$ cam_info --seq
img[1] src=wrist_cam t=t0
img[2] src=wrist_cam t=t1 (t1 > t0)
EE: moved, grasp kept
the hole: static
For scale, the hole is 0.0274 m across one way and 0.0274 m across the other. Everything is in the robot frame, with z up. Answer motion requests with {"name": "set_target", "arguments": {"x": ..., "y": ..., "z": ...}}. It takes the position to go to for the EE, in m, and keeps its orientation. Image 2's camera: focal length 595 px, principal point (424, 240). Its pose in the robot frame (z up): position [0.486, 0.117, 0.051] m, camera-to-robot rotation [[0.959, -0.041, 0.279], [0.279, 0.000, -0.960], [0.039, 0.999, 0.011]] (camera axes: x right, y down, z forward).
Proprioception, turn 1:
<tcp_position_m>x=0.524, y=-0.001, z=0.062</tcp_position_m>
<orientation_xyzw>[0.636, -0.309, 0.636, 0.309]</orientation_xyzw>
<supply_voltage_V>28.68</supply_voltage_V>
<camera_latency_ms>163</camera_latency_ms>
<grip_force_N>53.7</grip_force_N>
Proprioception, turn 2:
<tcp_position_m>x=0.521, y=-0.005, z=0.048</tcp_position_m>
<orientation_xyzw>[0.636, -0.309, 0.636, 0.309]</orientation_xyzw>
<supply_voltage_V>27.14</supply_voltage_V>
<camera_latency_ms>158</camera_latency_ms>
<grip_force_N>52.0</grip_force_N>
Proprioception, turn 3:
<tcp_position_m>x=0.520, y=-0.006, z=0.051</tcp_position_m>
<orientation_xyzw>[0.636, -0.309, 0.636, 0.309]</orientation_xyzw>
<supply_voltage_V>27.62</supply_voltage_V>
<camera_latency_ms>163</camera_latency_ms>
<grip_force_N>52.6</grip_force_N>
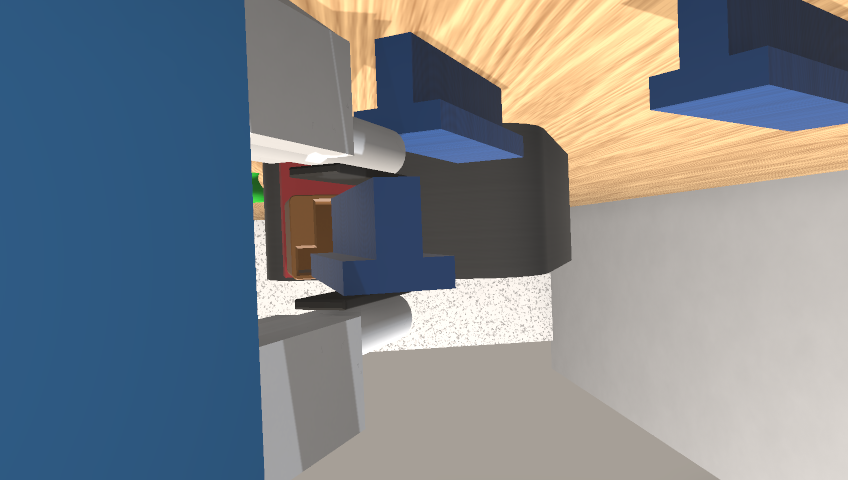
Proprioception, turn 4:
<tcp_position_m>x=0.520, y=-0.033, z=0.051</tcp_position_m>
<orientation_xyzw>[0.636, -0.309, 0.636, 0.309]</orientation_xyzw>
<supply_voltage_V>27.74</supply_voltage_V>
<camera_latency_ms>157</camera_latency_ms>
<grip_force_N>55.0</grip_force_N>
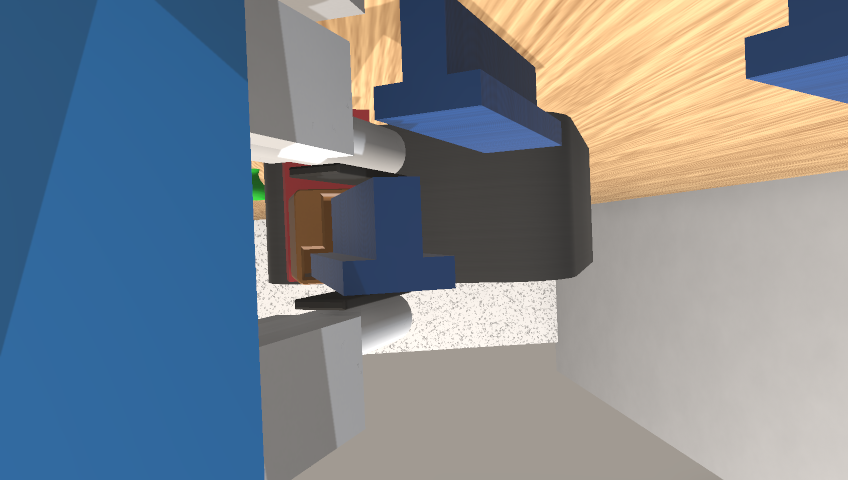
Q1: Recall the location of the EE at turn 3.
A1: x=0.520, y=-0.006, z=0.051

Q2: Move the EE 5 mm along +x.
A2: {"name": "set_target", "arguments": {"x": 0.525, "y": -0.033, "z": 0.051}}
